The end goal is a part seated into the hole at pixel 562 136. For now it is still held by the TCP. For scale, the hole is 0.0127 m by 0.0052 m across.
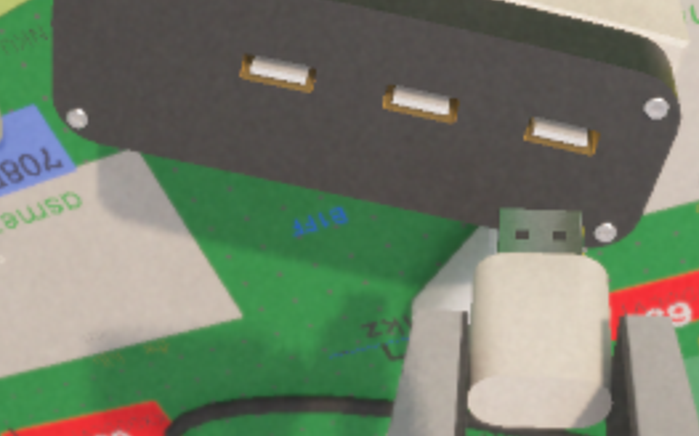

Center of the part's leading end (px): (539, 220)
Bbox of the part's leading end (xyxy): [498, 207, 582, 233]
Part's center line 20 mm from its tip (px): (540, 321)
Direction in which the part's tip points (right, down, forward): [0.13, -0.68, 0.72]
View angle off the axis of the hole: 35 degrees
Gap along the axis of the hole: 32.6 mm
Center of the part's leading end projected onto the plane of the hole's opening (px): (537, 98)
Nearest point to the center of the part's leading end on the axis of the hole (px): (567, 260)

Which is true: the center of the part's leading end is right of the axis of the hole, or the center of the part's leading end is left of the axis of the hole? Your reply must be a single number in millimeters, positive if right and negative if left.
-3.9

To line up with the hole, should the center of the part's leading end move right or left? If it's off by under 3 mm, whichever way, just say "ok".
Right

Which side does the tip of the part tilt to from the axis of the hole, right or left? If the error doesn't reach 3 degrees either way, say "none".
none

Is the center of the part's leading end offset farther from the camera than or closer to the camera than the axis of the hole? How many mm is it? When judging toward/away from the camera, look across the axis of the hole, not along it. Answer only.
7.8 mm closer

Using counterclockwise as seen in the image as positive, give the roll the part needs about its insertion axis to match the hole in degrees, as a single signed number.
-13

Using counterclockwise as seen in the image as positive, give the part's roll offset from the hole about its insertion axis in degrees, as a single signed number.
13
